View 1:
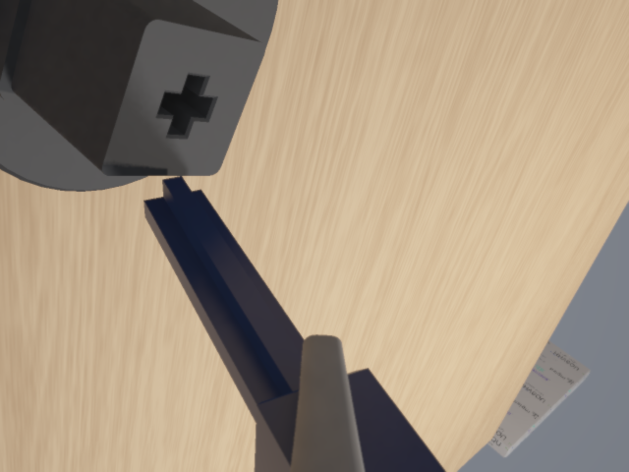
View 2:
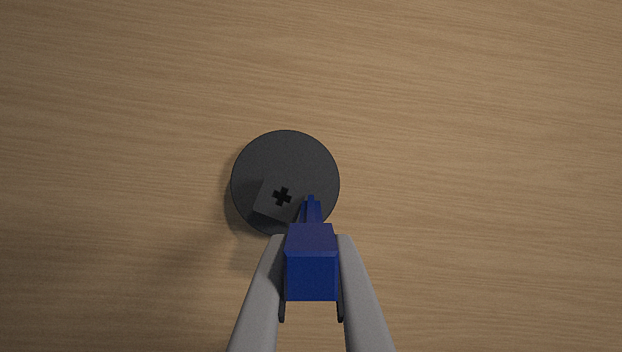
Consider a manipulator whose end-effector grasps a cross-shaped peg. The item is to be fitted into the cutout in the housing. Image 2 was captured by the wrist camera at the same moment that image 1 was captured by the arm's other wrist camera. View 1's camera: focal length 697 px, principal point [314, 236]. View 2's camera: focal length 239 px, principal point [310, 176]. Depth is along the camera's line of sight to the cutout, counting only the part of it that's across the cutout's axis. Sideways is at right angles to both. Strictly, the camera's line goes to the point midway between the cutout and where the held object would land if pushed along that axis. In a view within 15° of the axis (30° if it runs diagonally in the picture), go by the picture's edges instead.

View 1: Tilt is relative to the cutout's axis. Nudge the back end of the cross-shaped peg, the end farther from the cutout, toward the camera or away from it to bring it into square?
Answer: Away from it
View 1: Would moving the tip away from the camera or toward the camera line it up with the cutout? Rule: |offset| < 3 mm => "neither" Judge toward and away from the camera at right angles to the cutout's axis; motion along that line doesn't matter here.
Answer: Toward
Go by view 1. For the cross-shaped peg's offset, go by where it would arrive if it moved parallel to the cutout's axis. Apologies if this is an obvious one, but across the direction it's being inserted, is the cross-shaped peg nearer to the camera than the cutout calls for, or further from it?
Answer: further
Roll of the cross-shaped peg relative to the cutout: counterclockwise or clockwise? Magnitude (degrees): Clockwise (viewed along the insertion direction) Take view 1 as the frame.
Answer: 22° counterclockwise
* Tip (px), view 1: [172, 201]
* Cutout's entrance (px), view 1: [187, 107]
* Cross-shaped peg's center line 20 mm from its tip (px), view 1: [214, 271]
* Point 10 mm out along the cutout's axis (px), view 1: [228, 136]
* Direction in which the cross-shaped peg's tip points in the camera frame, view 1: [-0.45, -0.54, 0.71]
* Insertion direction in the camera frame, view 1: [-0.69, -0.54, 0.48]
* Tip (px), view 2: [310, 203]
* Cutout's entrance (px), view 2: [281, 196]
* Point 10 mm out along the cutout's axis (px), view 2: [281, 195]
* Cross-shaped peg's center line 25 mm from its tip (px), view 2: [310, 217]
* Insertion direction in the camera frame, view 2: [-0.11, 0.17, 0.98]
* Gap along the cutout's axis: 1.7 mm
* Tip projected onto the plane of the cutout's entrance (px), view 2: [310, 203]
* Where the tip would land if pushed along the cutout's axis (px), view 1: [166, 196]
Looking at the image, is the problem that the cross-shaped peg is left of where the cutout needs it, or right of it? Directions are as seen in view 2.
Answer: It's right of it.
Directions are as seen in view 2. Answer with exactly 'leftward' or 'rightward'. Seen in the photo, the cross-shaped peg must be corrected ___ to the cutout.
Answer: leftward
